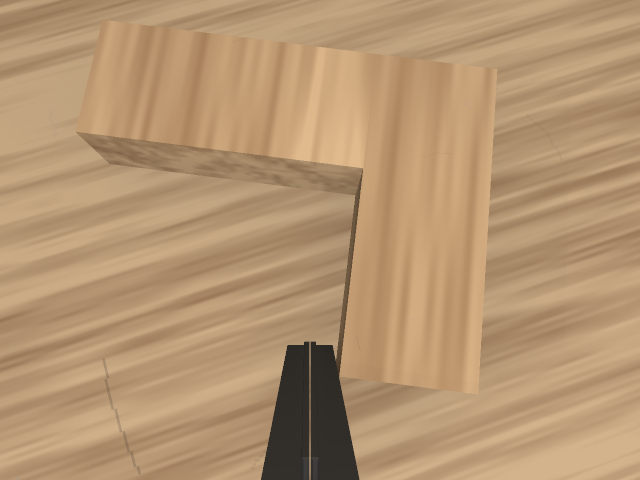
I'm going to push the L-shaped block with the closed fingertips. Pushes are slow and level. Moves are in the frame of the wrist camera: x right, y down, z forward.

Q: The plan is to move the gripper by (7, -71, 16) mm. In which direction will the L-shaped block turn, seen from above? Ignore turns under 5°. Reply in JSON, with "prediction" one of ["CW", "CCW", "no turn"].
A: {"prediction": "no turn"}

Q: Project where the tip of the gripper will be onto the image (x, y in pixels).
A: (337, 77)

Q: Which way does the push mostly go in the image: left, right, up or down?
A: up

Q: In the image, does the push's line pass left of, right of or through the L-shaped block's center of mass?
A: Through it
